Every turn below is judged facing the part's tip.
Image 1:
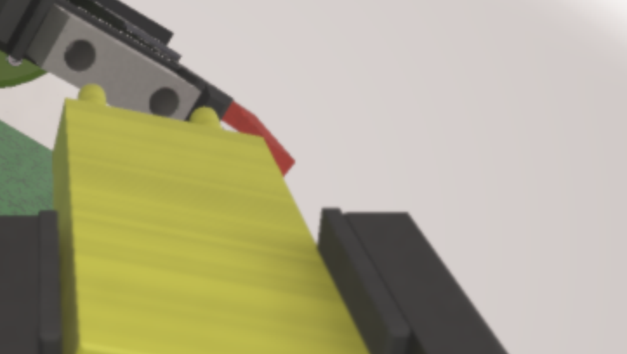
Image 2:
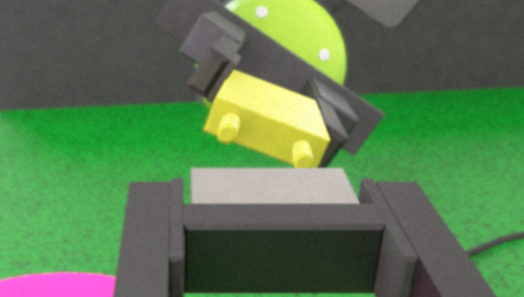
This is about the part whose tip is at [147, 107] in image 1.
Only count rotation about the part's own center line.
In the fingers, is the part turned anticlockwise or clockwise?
anticlockwise
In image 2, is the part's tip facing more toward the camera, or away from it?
toward
